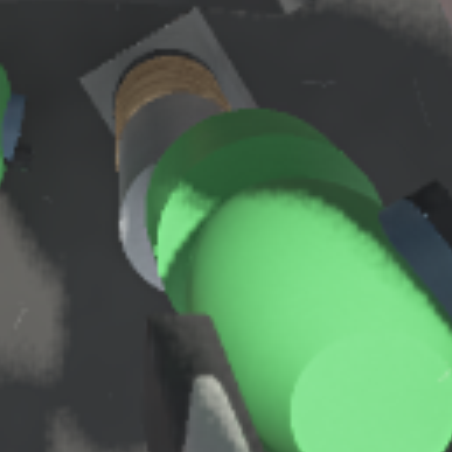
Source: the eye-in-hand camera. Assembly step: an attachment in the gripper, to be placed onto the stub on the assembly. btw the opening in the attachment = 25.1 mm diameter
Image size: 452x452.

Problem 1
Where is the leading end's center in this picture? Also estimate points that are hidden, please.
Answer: [248, 209]
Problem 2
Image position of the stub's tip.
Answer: [198, 225]
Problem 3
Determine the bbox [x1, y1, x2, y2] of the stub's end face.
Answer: [120, 150, 276, 298]
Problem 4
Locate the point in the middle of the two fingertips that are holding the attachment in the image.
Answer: [344, 370]
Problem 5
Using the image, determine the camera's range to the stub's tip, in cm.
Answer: 15.6 cm
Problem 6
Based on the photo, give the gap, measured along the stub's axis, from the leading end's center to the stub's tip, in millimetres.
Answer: 12.4 mm
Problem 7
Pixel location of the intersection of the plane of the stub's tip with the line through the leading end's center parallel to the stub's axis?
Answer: [237, 182]
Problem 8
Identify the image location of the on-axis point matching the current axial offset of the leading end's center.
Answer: [205, 255]
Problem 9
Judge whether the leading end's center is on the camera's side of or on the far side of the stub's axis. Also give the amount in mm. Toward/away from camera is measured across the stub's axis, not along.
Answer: Camera's side, 4.9 mm
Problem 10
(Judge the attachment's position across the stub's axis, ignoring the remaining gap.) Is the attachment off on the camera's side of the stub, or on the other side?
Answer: the camera's side
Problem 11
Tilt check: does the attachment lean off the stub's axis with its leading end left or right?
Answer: Left
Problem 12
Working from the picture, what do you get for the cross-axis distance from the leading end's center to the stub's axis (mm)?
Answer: 9.3 mm
